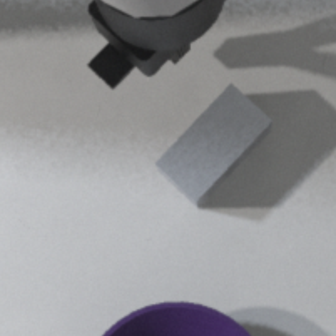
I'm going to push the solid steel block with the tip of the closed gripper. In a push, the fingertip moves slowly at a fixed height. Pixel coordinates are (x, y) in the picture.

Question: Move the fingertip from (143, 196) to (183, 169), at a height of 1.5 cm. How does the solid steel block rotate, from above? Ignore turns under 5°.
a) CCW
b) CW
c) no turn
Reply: c
